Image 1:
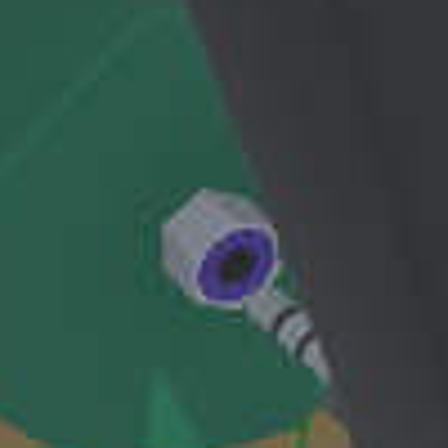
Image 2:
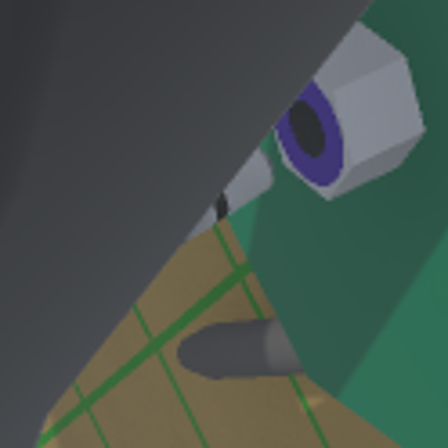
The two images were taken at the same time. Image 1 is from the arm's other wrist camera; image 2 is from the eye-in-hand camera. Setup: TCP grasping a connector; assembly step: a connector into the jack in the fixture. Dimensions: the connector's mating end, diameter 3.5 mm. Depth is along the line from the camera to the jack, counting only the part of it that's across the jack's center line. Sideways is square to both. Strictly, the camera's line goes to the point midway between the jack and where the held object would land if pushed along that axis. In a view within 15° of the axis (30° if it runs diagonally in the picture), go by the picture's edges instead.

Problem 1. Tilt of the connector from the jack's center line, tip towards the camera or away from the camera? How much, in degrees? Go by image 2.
Towards, 1 degree
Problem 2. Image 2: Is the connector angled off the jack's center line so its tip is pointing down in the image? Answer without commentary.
No
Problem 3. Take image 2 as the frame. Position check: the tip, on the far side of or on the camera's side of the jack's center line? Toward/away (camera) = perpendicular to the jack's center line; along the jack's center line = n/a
Far side
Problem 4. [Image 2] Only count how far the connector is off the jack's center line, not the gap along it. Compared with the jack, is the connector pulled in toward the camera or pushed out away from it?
Pushed out
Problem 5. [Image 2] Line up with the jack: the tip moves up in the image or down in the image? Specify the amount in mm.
Up, 0.7 mm
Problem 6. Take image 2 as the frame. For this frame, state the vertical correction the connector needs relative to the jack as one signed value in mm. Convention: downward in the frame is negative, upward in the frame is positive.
+0.7 mm
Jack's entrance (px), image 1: [237, 266]
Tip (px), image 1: [258, 297]
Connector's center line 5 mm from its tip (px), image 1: [292, 327]
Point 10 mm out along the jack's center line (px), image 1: [295, 325]
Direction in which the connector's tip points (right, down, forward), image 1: [-0.71, -0.58, 0.41]
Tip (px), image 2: [261, 161]
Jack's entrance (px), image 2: [307, 128]
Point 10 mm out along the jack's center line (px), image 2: [180, 188]
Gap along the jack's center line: 3.2 mm
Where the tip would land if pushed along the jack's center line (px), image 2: [302, 142]
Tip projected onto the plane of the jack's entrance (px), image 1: [239, 278]
